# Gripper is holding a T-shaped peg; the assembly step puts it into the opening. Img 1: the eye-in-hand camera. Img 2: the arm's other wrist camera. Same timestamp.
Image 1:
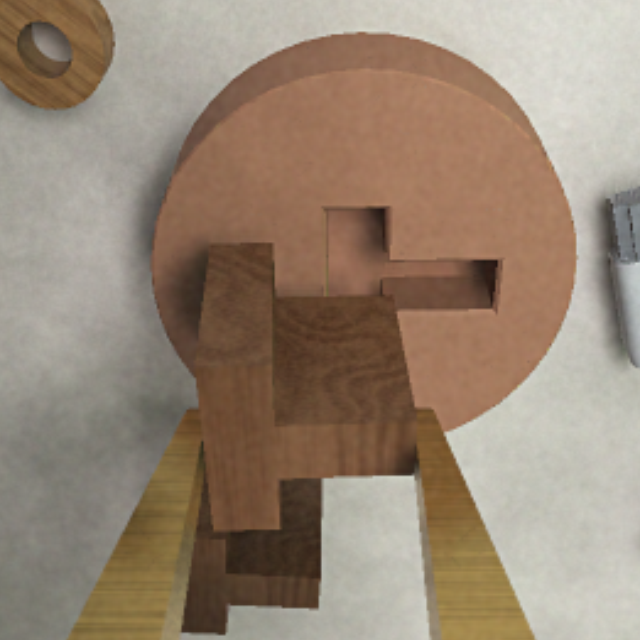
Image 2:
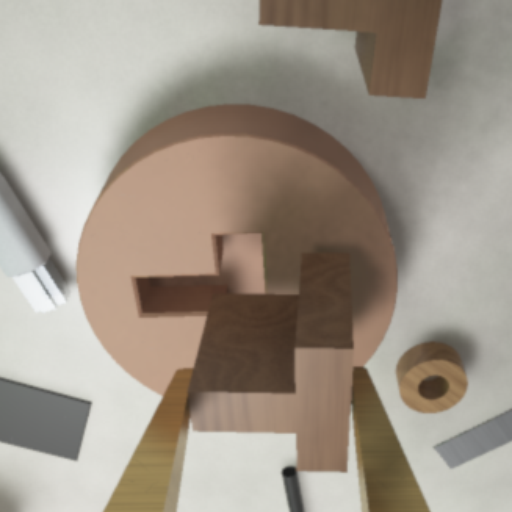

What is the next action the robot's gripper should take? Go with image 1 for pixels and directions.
Swing the T-shaped peg's rear end 3 deg to the left, pivoting on its leading end. Move the T-shaped peg 24.0 mm to the right. Then push it straight in.
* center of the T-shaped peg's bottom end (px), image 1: [305, 321]
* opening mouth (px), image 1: [411, 288]
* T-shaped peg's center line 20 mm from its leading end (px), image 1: [307, 374]
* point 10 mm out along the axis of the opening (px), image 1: [414, 311]
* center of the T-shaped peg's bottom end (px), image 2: [280, 312]
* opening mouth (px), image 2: [201, 295]
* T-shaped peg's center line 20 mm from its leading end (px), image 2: [276, 353]
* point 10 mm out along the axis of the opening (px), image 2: [197, 313]
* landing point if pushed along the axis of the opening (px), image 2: [280, 290]
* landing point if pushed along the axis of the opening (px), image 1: [306, 293]
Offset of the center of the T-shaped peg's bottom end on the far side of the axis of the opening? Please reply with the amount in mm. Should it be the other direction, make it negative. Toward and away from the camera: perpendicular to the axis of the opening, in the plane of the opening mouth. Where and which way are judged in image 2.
-4.8
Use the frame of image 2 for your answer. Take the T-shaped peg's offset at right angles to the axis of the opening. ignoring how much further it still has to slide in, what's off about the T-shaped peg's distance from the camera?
it's too close
